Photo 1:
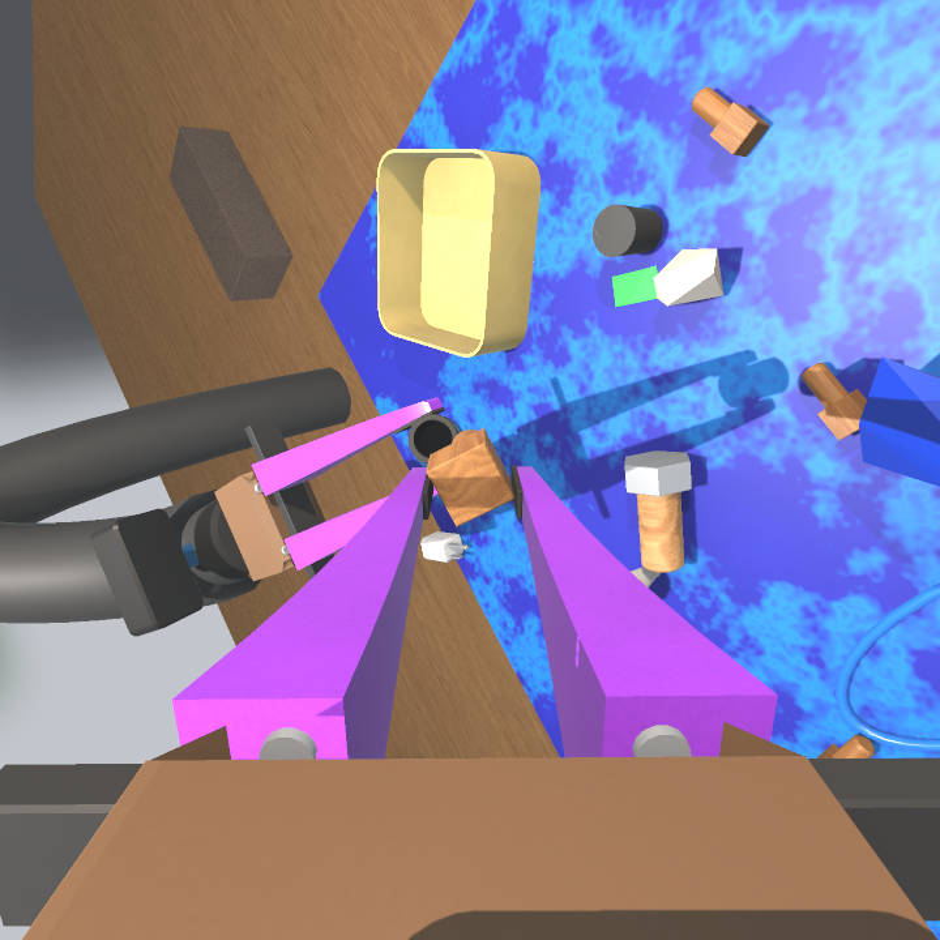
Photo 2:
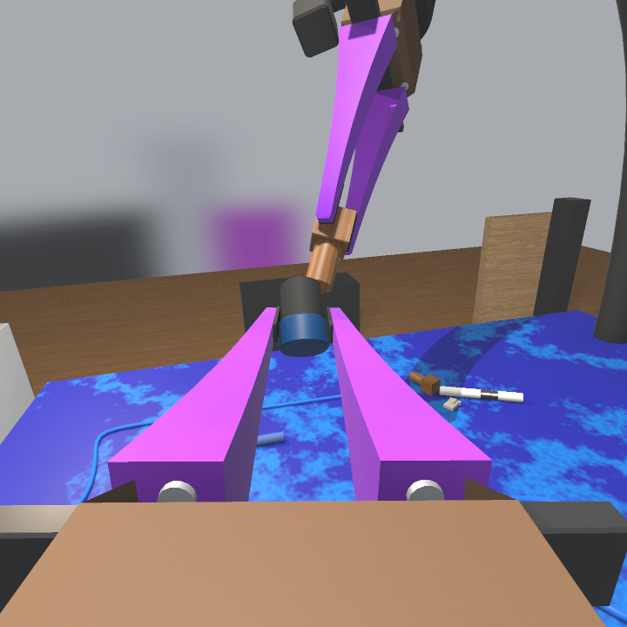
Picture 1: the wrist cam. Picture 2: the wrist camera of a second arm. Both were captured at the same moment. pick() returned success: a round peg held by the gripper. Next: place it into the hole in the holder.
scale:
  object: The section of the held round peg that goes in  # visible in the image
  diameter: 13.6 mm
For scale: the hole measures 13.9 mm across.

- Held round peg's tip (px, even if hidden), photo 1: [470, 447]
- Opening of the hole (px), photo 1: [433, 439]
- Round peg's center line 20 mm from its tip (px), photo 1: [470, 463]
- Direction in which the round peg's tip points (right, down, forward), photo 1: [0.00, -0.29, 0.96]
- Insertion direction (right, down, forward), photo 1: [0.04, 0.02, 1.00]
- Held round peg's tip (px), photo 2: [317, 289]
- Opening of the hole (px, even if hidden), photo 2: [300, 286]
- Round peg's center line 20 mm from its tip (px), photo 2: [326, 253]
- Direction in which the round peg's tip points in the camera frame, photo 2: [-0.24, 0.91, -0.34]
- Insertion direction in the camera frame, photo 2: [0.07, 0.90, -0.42]
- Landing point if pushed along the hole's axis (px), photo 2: [317, 296]
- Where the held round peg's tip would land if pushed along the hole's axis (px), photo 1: [471, 448]

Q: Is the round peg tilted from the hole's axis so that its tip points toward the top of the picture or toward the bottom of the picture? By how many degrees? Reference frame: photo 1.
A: 18.0° up

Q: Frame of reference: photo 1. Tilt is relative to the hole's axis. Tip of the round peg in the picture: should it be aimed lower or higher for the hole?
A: lower

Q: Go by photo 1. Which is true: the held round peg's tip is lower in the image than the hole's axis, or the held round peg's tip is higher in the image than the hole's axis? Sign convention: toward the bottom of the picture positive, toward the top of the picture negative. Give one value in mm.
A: +3.2

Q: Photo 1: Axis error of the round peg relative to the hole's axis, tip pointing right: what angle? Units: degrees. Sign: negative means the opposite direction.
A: -2.2

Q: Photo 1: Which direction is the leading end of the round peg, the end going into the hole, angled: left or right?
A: left

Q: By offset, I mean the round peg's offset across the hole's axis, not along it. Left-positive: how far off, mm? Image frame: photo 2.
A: -7.7 mm

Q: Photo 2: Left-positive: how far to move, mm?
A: 7.7 mm
